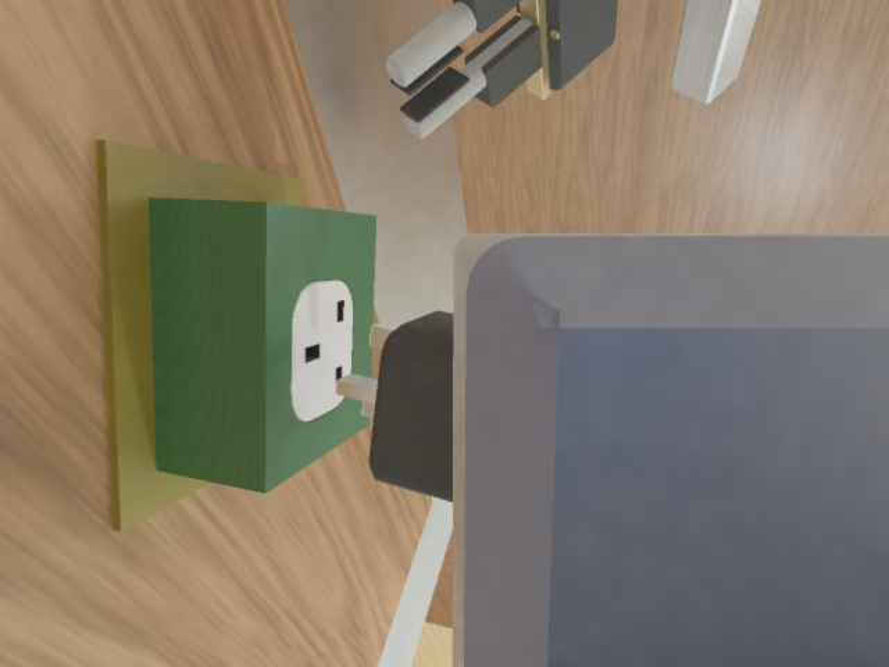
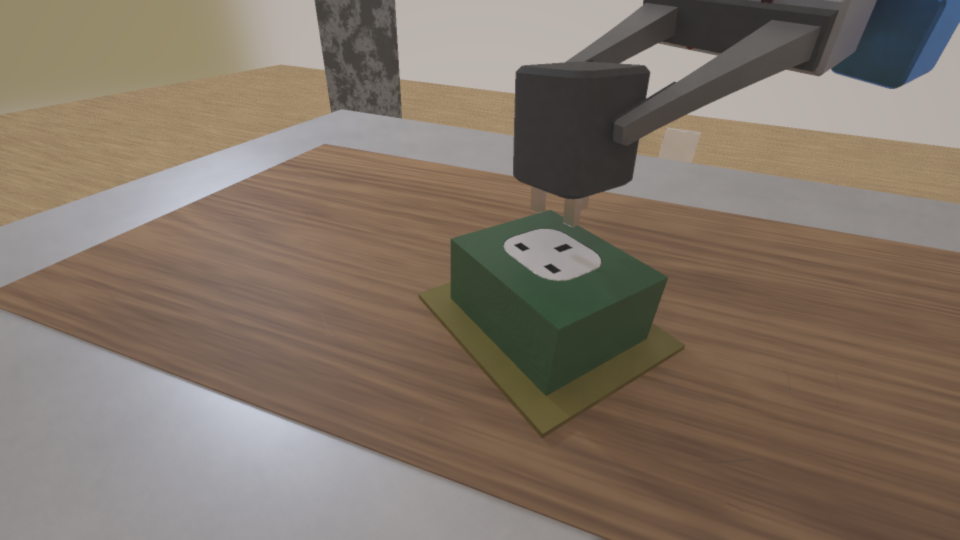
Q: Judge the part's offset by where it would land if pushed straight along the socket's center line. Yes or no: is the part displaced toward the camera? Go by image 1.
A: Yes
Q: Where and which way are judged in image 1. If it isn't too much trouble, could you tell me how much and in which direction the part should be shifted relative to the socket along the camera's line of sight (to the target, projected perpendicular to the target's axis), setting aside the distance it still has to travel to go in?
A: 10 mm away from the camera
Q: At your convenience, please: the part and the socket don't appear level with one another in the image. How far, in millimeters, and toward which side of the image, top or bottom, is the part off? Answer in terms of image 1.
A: Toward the bottom, 7 mm
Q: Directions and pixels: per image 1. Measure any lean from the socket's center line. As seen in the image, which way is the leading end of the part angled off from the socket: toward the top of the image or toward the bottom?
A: top
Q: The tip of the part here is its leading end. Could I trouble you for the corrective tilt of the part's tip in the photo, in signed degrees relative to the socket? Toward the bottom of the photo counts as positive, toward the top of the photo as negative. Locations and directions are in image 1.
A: +5°
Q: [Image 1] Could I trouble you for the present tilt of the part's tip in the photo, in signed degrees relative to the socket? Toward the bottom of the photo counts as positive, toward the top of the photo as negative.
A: -5°
